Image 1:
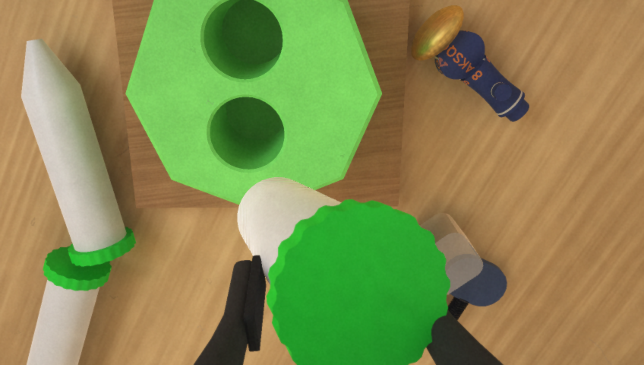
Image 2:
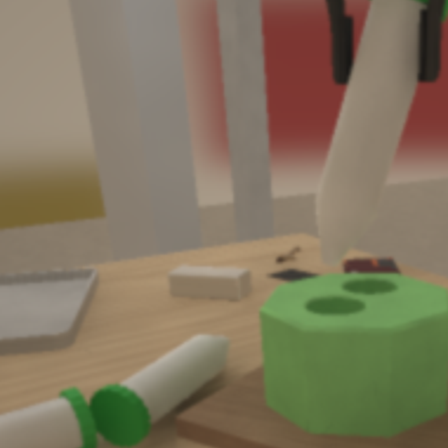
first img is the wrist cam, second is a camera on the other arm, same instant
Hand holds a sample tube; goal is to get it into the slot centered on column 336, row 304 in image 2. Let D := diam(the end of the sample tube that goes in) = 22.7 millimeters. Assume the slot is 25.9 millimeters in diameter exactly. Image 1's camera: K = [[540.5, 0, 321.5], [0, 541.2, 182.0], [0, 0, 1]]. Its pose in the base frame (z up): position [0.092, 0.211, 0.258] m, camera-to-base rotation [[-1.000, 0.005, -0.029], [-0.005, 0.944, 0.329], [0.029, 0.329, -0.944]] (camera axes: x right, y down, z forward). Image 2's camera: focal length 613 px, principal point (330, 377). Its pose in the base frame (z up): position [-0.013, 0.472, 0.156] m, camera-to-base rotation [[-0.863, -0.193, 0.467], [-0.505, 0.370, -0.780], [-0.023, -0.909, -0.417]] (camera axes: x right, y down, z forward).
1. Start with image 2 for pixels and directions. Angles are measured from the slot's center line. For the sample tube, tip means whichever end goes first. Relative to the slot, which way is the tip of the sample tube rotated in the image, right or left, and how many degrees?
Left, 18 degrees
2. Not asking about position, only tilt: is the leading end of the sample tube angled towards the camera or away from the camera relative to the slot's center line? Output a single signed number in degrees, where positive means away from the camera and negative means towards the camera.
-5
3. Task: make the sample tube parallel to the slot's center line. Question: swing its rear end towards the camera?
Yes
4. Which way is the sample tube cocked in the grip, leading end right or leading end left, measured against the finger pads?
Left
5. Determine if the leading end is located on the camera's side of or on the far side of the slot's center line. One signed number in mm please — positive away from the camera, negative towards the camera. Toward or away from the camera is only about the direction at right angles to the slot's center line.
-19
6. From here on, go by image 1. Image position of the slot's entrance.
(247, 134)
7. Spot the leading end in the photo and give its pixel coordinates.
(266, 206)
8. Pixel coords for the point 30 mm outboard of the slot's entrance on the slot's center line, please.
(236, 159)
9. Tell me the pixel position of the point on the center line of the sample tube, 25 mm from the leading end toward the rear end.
(280, 219)
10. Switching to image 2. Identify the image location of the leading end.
(328, 264)
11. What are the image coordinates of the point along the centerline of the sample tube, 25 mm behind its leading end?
(348, 198)
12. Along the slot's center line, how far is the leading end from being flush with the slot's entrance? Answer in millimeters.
22 mm
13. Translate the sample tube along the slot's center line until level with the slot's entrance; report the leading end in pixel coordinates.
(330, 319)
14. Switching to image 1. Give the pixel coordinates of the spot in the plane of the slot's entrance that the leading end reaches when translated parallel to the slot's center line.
(270, 183)
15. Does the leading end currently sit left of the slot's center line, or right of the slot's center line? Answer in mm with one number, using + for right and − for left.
12
